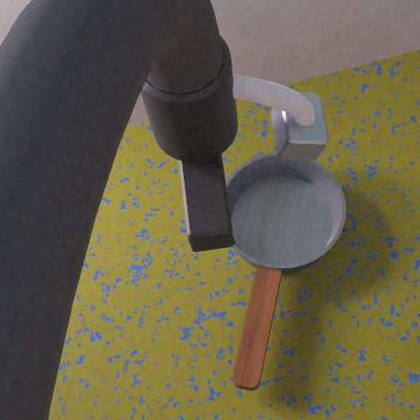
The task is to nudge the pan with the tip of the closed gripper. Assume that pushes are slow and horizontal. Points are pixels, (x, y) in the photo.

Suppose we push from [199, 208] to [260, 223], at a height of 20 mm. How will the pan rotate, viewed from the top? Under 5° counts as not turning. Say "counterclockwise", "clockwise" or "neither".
neither
